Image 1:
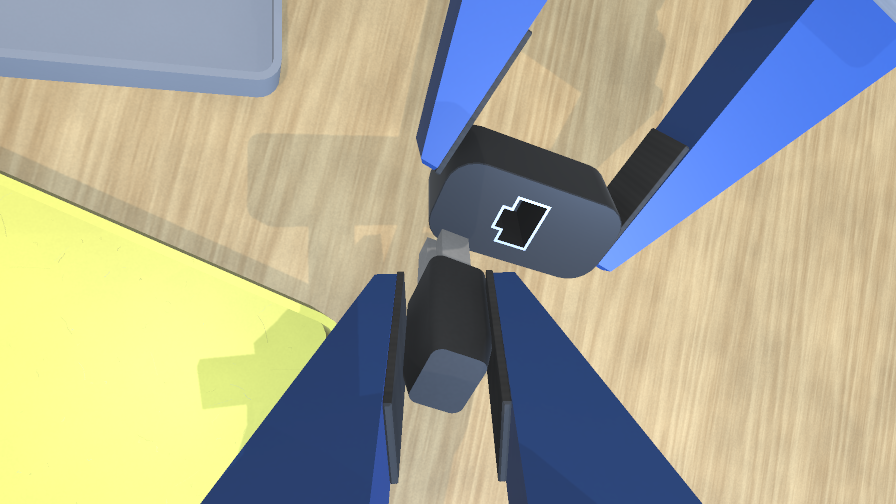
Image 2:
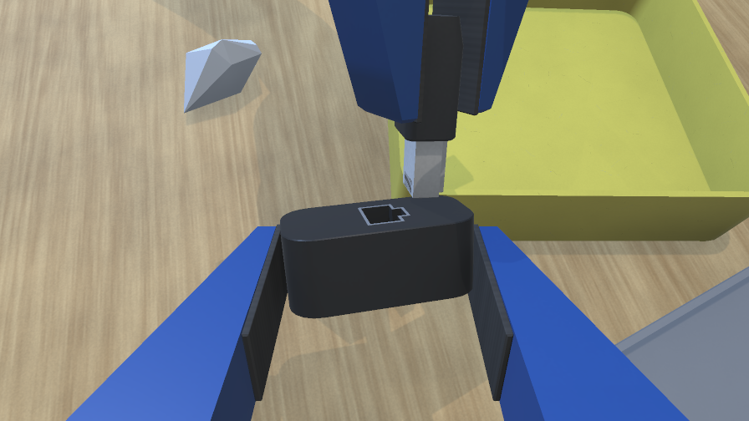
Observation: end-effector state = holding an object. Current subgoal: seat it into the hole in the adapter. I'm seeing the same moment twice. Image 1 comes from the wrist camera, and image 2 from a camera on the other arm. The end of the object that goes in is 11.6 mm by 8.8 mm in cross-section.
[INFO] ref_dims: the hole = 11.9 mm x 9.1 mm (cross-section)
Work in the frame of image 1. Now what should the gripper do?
Tilt the object's back end 7 degrees to the far side, pivoting on its tip. Roll it 2 degrees counterclockwise, as seen from its back end. Shift the object 18 mm right and 5 mm to the near side. Then push it straight in.
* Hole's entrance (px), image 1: (521, 224)
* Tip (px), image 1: (445, 253)
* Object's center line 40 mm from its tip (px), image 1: (447, 373)
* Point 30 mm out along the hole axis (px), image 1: (541, 318)
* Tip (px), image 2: (419, 190)
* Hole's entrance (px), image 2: (380, 214)
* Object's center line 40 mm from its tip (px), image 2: (430, 25)
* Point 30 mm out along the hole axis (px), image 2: (372, 78)
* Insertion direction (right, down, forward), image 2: [0.05, 0.95, 0.31]
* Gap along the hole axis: 1 mm
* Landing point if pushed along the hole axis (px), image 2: (420, 193)
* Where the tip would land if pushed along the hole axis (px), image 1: (444, 250)
